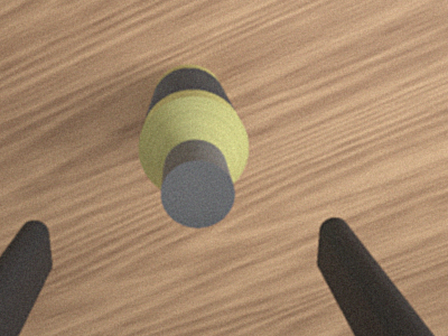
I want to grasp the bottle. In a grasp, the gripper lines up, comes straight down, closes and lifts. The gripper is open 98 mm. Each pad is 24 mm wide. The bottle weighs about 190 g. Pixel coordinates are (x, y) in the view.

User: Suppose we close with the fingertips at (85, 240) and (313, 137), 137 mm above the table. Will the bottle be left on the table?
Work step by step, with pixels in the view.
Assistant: Way in: clear.
The fingers overlap it by 4 mm from their tips.
Width at the pads: 27 mm
Once gripped, the pads press on it head-on.
Weight: about 190 g
Center of mass: (190, 123), 1 mm horizontally from the middle of where it's gripped
The pads can hold that.
Answer: No.
